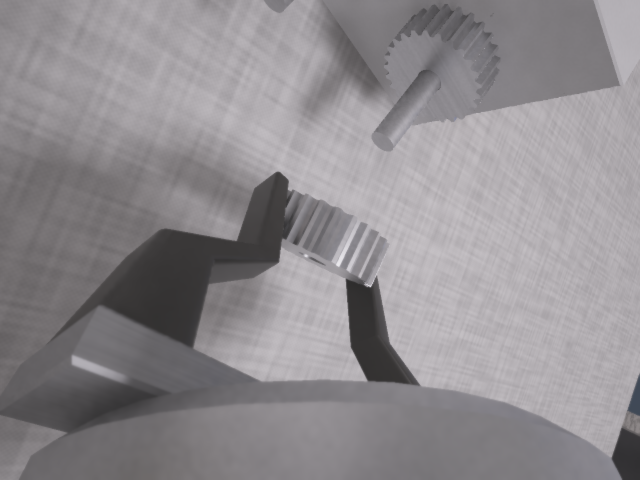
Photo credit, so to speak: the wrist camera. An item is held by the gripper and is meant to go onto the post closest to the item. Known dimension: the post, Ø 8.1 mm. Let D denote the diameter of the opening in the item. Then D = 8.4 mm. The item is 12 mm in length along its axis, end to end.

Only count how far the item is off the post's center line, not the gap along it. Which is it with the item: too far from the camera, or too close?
Too close to the camera, 6.1 mm.

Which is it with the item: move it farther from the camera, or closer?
Move it farther from the camera, 6.1 mm.

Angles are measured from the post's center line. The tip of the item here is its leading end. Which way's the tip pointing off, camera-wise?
Toward the camera.

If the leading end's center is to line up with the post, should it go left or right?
Left

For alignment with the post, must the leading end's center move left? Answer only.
Yes

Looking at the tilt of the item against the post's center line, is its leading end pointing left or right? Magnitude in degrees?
Left, 11.1 degrees

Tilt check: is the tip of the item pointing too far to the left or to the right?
left
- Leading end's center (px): (330, 220)
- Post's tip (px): (382, 142)
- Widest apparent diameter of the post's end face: 26 px
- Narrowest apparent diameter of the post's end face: 14 px
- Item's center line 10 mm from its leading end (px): (314, 252)
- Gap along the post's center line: 31.5 mm
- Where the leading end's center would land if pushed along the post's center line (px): (394, 137)
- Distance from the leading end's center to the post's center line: 6.4 mm
